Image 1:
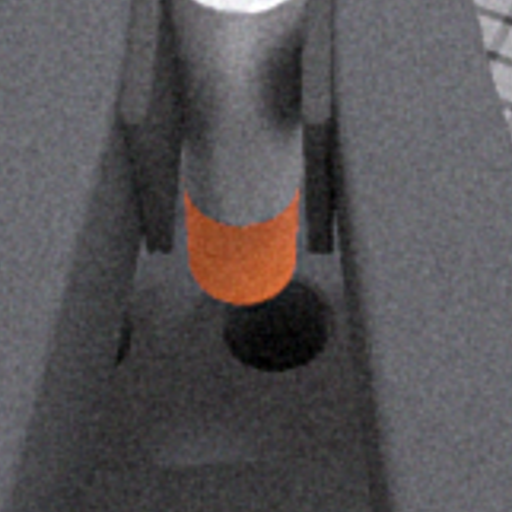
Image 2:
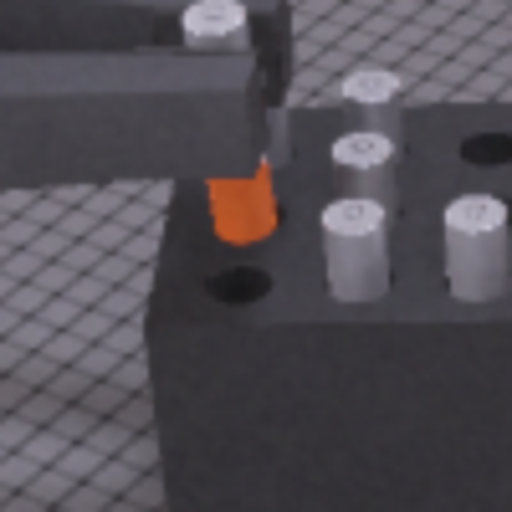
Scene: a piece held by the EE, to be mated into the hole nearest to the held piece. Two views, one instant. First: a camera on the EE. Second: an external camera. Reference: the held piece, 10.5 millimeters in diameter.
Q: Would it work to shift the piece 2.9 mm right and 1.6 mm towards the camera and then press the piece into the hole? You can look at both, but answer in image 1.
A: Not yet. Tilt the piece's upper end 2 deg left, pivoting on its tip. Then make that move, and guide it straight in.
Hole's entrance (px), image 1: [275, 321]
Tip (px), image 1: [242, 259]
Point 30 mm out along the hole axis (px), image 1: [265, 151]
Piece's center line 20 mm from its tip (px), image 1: [241, 142]
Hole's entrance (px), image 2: [240, 283]
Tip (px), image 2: [246, 226]
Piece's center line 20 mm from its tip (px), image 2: [231, 132]
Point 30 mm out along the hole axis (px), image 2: [224, 139]
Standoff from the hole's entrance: 10.1 mm
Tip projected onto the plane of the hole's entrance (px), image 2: [251, 273]
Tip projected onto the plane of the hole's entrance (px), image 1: [246, 310]
